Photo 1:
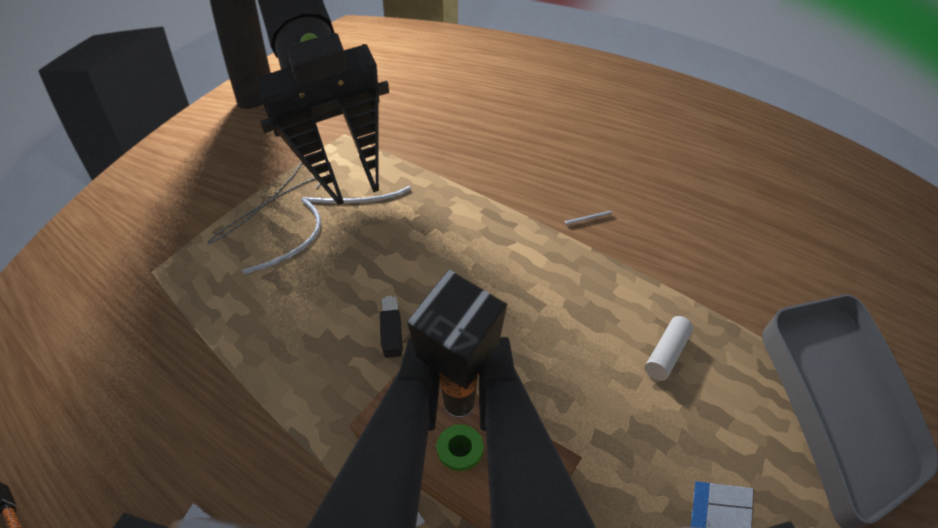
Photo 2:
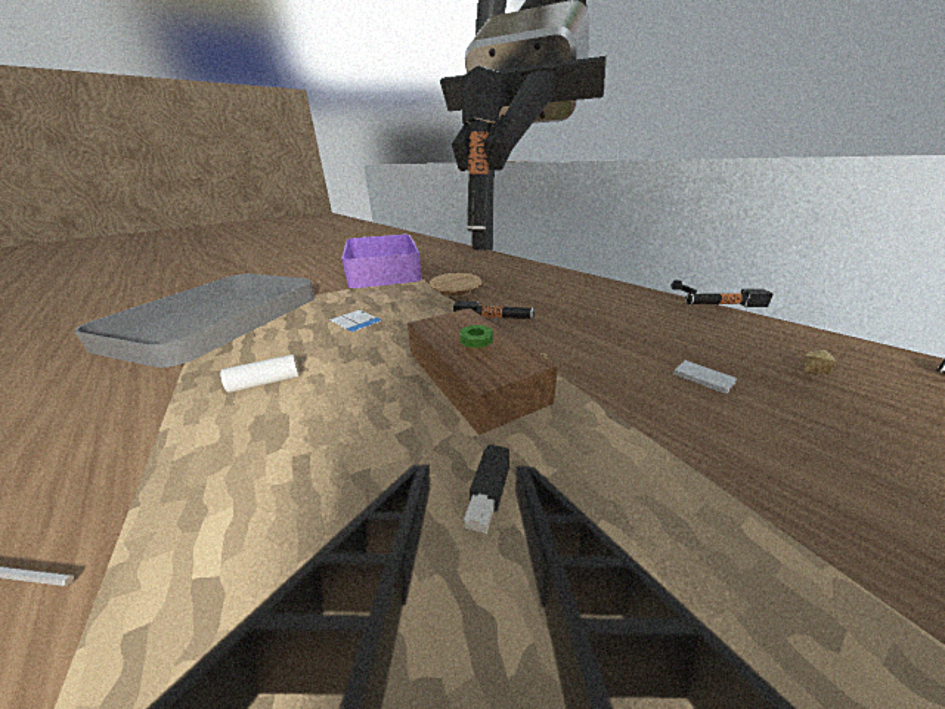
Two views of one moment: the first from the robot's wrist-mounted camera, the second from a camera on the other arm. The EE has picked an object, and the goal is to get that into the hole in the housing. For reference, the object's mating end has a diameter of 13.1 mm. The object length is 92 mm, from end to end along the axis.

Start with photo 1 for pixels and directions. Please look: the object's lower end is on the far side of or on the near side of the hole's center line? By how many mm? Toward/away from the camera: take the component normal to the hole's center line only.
Near side, 5.7 mm
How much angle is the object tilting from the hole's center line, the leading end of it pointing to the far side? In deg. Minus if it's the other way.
10
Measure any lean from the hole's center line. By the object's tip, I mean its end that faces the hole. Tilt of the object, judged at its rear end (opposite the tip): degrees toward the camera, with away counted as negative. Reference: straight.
10°
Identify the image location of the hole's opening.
[460, 445]
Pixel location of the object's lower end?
[459, 403]
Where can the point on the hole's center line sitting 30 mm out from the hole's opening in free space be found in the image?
[459, 428]
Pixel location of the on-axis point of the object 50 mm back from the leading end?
[458, 367]
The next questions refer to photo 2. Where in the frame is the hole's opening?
[476, 331]
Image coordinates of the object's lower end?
[476, 231]
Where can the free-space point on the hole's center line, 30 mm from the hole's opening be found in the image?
[475, 296]
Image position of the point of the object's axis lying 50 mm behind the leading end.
[479, 151]
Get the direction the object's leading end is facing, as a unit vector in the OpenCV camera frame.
[-0.04, 0.94, 0.34]
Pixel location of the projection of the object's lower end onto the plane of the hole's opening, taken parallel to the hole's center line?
[478, 328]
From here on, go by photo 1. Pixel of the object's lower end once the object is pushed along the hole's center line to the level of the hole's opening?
[461, 454]
